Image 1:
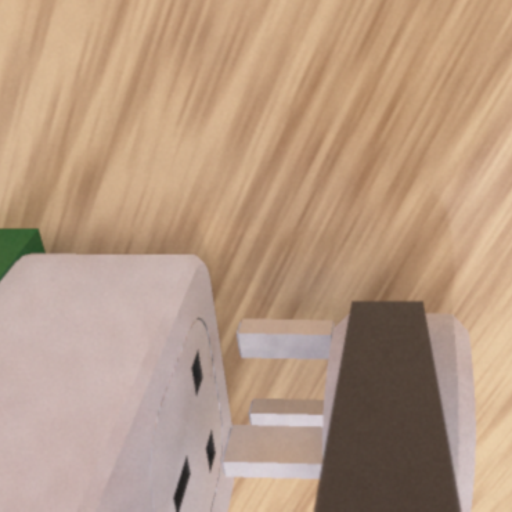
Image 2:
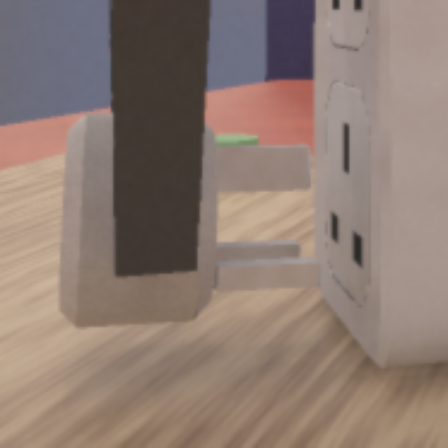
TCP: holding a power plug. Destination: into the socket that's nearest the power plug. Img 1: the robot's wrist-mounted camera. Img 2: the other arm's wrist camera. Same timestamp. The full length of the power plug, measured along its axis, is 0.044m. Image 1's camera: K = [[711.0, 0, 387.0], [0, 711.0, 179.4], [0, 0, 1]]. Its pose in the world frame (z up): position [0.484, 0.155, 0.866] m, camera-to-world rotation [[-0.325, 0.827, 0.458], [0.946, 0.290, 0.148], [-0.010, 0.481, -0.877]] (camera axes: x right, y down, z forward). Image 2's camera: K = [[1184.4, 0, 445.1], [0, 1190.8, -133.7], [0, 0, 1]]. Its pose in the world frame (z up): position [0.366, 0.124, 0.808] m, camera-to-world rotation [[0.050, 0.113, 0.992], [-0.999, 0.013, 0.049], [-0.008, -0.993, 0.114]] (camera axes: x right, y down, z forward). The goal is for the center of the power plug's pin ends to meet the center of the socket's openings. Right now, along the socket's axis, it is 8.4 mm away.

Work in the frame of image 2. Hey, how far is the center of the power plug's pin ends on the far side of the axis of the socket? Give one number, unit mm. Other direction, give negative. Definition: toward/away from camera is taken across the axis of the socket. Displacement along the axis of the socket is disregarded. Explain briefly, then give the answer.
Image 2: tip at (308, 208), socket at (345, 187)
Image 1: tip at (235, 416), socket at (192, 451)
Let g be the gap along the axis, d the offset away from image 2's camera, and s the offset downward in image 2
s ≈ 3.5 mm
In image 2 it looks 7.0 mm out along the axis: 0.98 g + 0.2 d = 7.0
In image 1 it looks -6.2 mm across the axis (down is positive): 0.52 d - 0.86 s = -6.2
Solving: g = 8.4 mm, d = -6.1 mm
Answer: -6.1

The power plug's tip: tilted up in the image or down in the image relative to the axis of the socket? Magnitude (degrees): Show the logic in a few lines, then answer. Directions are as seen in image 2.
Tip at (308, 208)
30 mm back along its center line: (143, 214)
If it were straight, that would be at (143, 217)
The difference has a component of 3.4 px up in the image
At about 5.8 px/mm, that's 3.4 / 5.8 = 0.6 mm
Its rear end leans asin(0.6 / 30) = 1° that way, so its tip points down in the image
Answer: down, 1°
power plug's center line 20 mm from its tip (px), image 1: (341, 418)
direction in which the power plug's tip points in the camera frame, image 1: [-1.00, -0.01, 0.03]
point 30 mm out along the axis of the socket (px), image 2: (188, 195)
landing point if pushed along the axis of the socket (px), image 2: (352, 205)
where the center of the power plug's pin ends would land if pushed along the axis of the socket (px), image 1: (191, 416)

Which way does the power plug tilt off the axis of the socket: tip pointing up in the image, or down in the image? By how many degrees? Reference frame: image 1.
up, 1°
